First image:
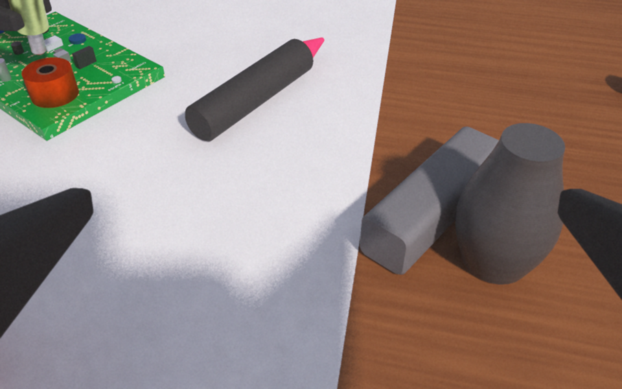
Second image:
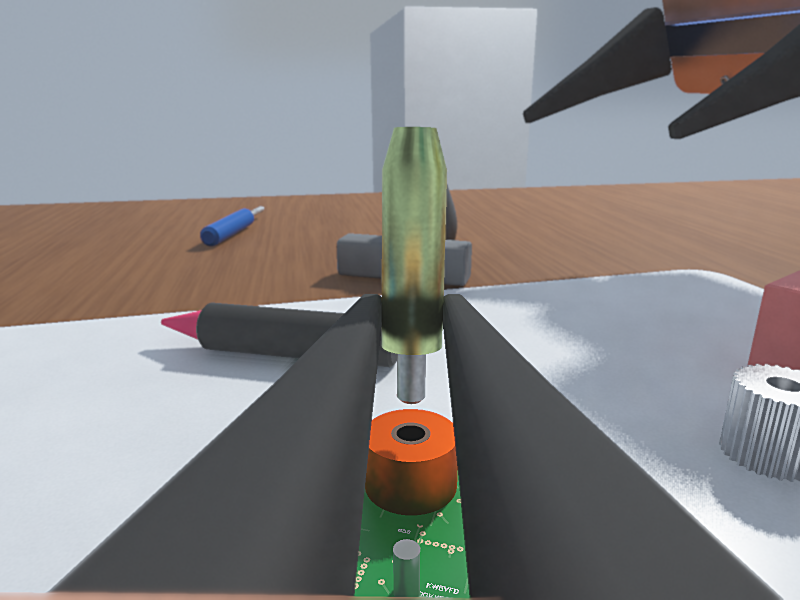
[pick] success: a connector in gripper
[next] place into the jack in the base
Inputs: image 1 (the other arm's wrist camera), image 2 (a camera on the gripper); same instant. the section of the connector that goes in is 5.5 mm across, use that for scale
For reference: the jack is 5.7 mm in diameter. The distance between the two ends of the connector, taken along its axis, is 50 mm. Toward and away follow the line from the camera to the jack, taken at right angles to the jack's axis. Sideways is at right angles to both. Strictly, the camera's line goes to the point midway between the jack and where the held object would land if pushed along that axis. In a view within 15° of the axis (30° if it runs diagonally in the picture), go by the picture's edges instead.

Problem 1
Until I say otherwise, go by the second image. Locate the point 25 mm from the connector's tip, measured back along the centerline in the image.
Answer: [413, 272]

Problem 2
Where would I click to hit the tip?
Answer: [410, 400]

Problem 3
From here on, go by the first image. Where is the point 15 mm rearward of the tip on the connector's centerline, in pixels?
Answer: [30, 17]

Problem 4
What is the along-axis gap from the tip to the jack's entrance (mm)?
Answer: 7.7 mm

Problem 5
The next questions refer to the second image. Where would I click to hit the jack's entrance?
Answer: [410, 433]

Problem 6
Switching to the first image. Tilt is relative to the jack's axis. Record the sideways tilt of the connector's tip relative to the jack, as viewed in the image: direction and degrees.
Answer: Left, 3.6°

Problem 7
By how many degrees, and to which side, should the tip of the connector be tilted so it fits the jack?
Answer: 3.6° to the right

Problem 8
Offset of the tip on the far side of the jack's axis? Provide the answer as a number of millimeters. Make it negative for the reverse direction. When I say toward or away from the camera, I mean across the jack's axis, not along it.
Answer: 0.5

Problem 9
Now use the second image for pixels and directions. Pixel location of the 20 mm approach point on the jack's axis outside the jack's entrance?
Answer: [410, 340]

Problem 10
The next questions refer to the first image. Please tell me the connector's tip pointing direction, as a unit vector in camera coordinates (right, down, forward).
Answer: [-0.11, 0.68, 0.73]

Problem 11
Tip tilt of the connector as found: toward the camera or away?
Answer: As found, the tip is tilted 5.9° away from the camera.

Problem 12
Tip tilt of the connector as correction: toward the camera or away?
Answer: As correction, the tip should be tilted 5.9° toward the camera.

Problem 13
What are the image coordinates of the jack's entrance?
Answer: [46, 69]

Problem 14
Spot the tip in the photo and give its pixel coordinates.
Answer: [39, 51]

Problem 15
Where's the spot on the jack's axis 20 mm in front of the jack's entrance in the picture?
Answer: [30, 23]

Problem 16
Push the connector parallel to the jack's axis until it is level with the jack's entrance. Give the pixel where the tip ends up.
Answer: [45, 69]

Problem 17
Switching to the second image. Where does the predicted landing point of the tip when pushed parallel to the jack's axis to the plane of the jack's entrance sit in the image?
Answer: [410, 435]

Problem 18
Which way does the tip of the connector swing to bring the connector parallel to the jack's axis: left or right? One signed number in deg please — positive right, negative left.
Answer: 0.8
